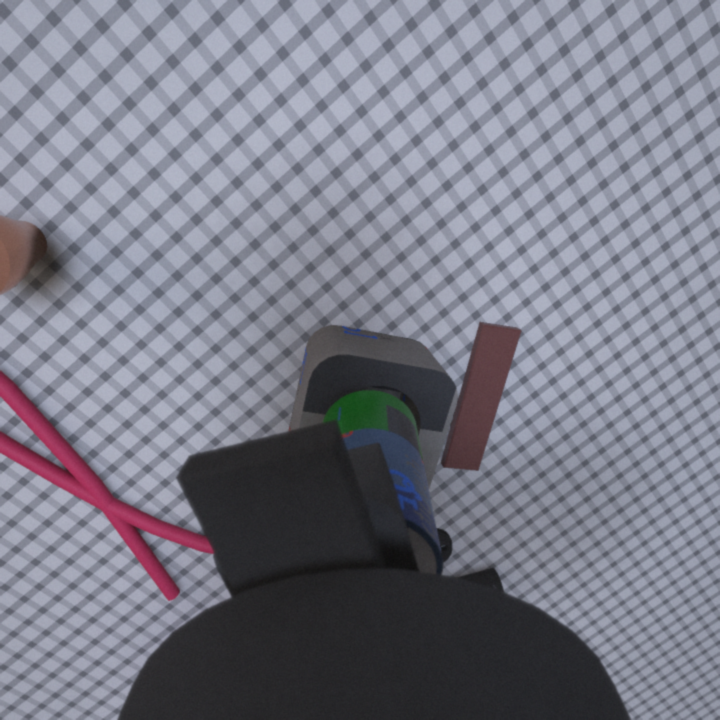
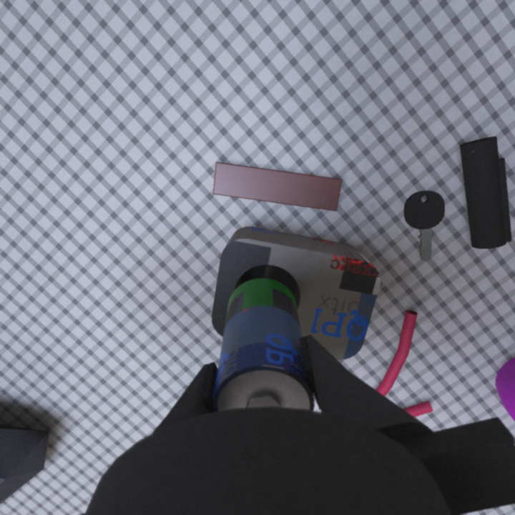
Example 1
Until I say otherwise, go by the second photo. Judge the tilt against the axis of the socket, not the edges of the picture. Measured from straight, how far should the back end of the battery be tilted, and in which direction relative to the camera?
8°, toward the camera
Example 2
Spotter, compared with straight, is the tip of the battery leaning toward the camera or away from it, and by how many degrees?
Toward the camera, 8°
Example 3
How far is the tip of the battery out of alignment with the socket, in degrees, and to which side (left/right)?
3 degrees, left
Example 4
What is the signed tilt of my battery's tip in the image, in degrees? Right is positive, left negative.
-3°
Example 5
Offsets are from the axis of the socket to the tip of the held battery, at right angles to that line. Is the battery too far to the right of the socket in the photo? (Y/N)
N
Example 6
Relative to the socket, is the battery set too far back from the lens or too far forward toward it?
Too far back from the lens, 3.6 mm.
